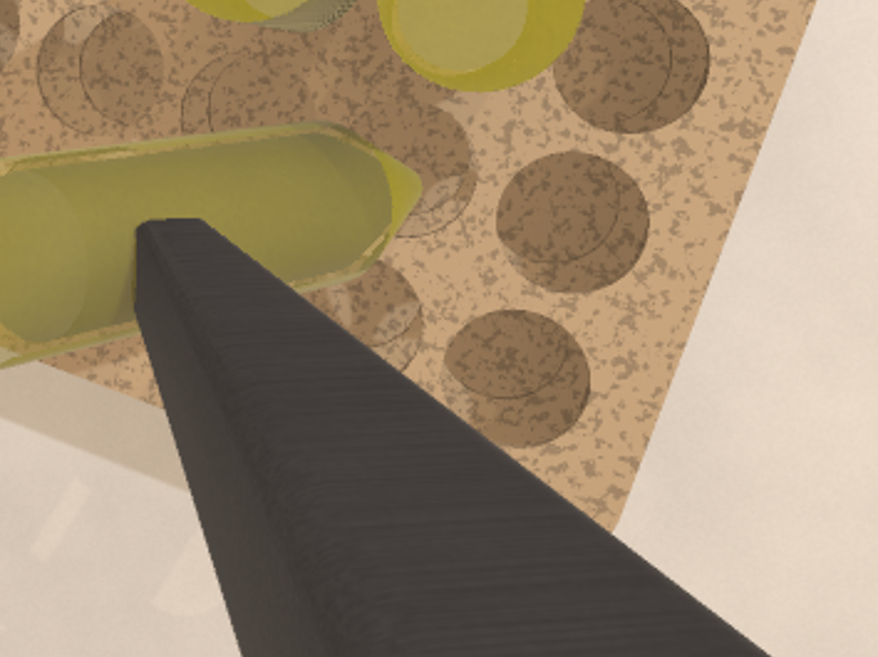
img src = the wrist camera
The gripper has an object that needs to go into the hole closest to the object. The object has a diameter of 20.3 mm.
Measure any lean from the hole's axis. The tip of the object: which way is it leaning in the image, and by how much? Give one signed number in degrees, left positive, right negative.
-33°

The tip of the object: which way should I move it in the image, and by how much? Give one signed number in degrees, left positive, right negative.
33°

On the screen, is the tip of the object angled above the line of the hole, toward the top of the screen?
Yes

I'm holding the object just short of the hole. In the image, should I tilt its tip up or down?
Down

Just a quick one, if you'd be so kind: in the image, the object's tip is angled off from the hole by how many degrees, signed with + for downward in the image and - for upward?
-2°
